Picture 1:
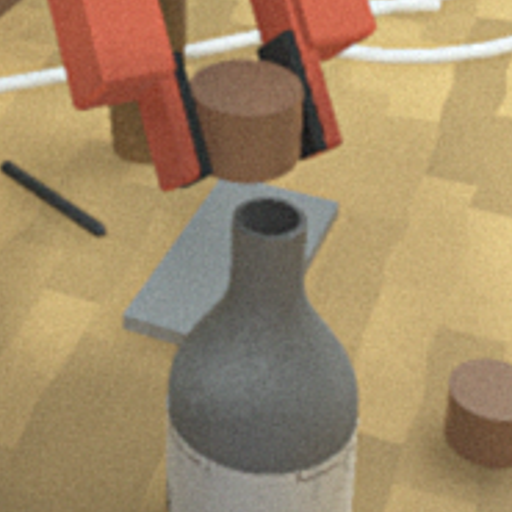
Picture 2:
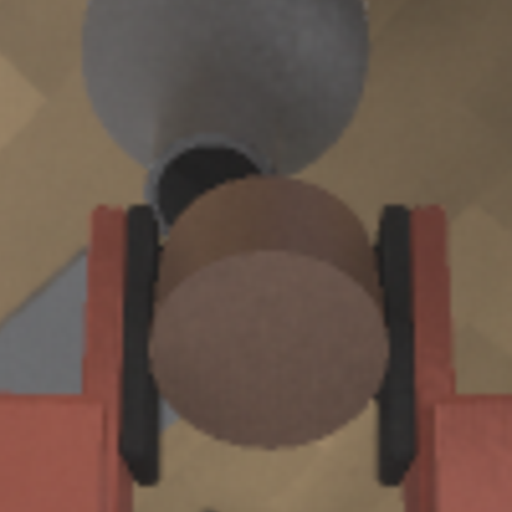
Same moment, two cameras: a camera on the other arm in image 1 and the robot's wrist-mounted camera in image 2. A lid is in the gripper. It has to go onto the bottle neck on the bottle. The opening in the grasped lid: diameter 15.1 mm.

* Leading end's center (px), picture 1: (244, 153)
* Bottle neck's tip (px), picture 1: (269, 217)
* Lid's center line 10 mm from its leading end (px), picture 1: (245, 106)
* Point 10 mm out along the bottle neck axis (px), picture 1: (271, 172)
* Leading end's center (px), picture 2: (268, 271)
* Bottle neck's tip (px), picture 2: (212, 196)
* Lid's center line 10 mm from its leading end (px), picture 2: (268, 329)
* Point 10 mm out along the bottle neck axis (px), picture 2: (208, 243)
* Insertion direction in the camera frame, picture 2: [0.00, -0.38, 0.92]
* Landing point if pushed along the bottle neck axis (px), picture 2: (268, 196)
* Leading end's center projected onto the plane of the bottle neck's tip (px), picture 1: (241, 223)

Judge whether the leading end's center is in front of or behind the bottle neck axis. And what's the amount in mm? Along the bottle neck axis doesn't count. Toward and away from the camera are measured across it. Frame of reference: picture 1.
In front, 2.7 mm

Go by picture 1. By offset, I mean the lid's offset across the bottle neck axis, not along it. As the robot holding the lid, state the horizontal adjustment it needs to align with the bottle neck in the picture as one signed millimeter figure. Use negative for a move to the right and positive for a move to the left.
-5.1 mm

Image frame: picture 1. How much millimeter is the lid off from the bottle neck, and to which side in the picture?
5.1 mm to the left

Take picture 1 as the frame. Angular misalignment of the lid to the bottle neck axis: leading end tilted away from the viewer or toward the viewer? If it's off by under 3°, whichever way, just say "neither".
neither
